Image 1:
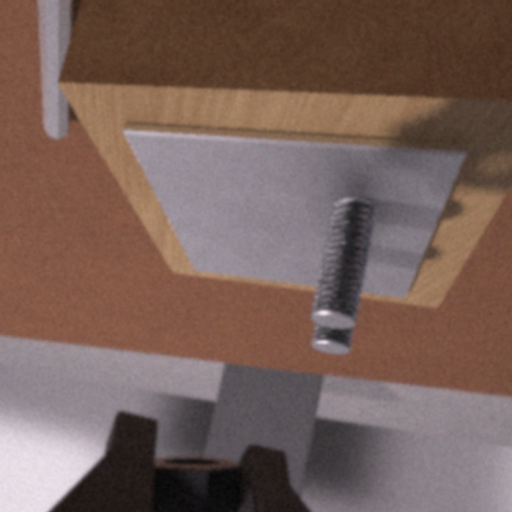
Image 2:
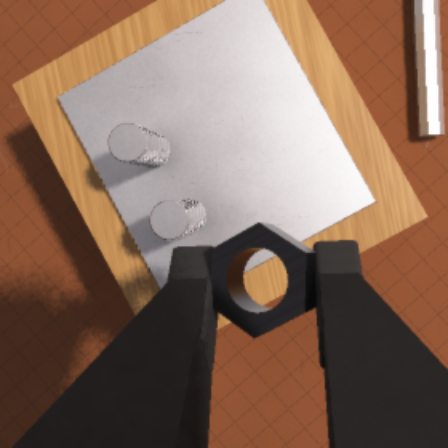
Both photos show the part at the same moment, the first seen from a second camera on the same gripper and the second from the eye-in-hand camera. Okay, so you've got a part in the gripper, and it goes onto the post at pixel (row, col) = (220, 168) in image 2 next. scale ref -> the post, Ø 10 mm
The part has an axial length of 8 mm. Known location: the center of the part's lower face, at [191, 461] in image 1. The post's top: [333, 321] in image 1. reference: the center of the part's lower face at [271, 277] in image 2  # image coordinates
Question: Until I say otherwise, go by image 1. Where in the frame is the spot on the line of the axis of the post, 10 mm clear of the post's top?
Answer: [324, 365]
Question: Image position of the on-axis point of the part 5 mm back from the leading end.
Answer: [190, 489]
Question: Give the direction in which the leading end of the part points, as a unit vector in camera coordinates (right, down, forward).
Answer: [0.02, -1.00, 0.02]
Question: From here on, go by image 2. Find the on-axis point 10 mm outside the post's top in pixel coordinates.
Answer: [158, 222]
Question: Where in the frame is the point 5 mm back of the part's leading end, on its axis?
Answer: [262, 278]
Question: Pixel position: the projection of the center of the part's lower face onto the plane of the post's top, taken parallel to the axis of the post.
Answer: [278, 255]
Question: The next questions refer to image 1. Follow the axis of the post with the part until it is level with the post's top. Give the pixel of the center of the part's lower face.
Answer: [233, 272]
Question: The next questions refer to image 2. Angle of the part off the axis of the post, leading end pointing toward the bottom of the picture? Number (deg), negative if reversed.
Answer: +5
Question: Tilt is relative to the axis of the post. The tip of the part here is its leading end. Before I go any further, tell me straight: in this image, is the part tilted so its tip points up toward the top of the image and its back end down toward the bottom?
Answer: No
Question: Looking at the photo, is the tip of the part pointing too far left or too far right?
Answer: It's pointing too far right.
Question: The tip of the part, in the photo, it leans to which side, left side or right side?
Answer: right
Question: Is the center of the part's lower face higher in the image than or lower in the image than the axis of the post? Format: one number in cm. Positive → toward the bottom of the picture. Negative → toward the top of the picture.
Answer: +0.8
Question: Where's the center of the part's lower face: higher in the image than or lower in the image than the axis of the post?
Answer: Lower
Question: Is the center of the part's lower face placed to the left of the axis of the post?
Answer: No
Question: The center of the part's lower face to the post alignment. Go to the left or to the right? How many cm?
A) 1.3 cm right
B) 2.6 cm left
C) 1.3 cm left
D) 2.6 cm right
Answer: B
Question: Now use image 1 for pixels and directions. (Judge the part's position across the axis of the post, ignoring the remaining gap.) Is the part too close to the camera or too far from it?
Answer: Too close
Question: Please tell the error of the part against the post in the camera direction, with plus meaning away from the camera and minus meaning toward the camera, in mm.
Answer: -17 mm
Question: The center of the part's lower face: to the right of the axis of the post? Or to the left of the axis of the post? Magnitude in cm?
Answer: Left, 2.1 cm
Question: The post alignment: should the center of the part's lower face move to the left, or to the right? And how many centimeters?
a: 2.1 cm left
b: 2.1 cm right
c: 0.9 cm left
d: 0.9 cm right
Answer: b
